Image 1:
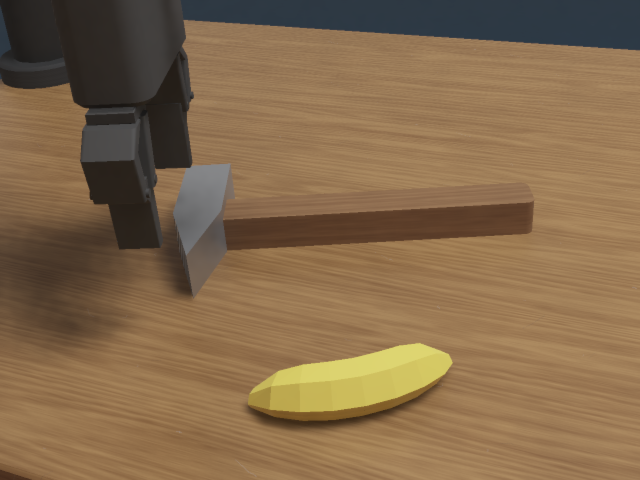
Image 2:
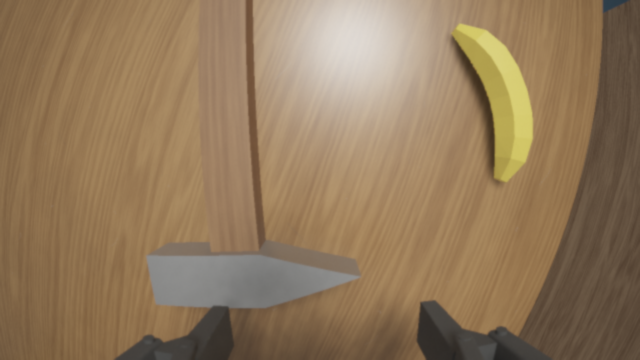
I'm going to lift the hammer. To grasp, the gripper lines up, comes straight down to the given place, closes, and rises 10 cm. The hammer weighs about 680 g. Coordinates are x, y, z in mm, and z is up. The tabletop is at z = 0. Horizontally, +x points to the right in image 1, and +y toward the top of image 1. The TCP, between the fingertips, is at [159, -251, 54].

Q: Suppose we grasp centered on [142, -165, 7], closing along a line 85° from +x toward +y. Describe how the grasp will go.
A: The fingers miss it, and close on air.
